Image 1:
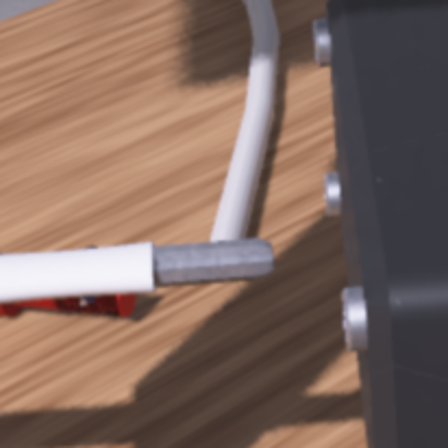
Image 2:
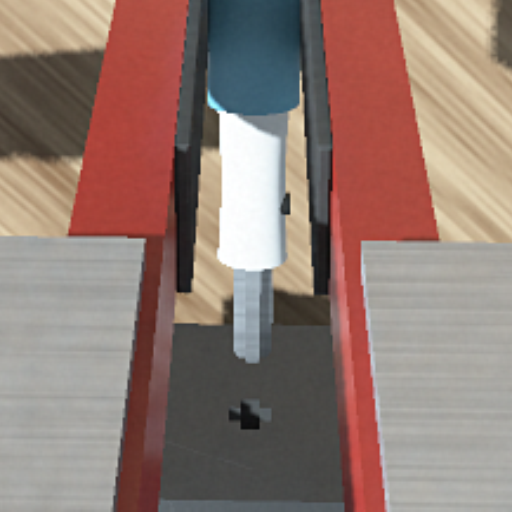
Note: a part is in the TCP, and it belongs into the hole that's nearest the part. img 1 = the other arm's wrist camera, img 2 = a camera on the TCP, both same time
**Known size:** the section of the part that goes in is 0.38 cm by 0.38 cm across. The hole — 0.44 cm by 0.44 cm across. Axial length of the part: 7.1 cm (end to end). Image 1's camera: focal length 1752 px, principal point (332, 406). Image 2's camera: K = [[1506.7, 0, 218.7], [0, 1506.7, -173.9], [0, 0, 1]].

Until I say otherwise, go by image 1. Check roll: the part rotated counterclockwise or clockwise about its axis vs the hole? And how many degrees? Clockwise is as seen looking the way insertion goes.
0.0°

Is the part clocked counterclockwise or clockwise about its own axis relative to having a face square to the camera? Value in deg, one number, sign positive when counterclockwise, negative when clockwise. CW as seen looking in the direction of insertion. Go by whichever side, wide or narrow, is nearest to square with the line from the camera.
-27.4

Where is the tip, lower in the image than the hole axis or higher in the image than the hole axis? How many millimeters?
0.2 mm higher
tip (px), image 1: (272, 258)
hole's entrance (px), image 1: (351, 254)
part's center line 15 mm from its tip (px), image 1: (118, 270)
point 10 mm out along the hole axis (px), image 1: (248, 262)
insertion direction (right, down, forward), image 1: [1.00, -0.08, 0.01]
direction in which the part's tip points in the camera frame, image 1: [1.00, -0.08, 0.01]
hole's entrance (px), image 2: (250, 414)
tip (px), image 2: (252, 354)
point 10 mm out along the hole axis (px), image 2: (250, 333)
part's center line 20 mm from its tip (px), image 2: (253, 182)
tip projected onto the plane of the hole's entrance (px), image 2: (251, 415)
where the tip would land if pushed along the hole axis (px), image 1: (351, 252)
